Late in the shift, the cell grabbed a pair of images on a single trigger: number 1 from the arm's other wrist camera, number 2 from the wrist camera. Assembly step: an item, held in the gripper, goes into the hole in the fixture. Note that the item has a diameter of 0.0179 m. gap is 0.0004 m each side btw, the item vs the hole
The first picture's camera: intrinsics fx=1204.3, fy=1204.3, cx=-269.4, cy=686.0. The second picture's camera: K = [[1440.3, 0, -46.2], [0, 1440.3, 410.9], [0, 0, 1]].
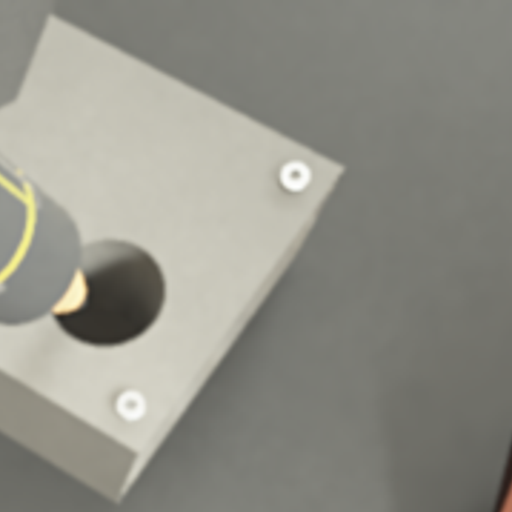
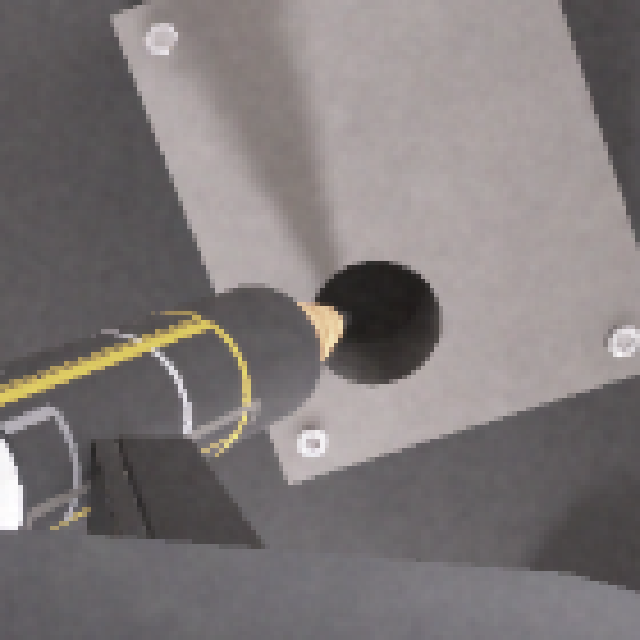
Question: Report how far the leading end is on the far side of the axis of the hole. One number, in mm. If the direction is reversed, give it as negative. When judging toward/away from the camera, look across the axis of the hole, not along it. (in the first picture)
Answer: -2.4

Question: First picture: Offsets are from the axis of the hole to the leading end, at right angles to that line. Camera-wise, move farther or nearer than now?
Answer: Farther

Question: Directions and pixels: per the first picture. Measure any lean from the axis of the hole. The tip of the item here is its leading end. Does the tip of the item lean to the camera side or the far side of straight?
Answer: It leans to the far side, by 16°.

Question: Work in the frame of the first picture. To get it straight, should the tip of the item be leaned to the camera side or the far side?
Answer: Lean it 16° to the camera side.

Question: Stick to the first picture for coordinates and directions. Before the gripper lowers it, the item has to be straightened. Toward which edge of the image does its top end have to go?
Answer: Right

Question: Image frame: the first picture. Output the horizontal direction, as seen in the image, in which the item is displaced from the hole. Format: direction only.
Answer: left

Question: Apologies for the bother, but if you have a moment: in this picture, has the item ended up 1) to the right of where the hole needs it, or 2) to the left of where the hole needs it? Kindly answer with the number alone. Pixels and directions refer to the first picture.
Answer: 2
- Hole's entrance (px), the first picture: (106, 293)
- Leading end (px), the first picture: (80, 301)
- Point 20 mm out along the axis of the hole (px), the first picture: (121, 234)
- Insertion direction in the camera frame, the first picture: [0.19, 0.12, 0.97]
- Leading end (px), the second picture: (344, 316)
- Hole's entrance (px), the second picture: (374, 323)
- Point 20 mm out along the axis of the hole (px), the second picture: (384, 357)
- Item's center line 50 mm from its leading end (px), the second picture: (186, 383)
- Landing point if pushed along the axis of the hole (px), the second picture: (344, 315)
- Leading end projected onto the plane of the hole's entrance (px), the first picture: (80, 303)

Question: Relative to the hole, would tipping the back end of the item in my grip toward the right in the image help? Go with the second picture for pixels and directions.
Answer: Yes

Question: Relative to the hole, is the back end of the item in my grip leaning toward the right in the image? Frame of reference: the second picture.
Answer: No
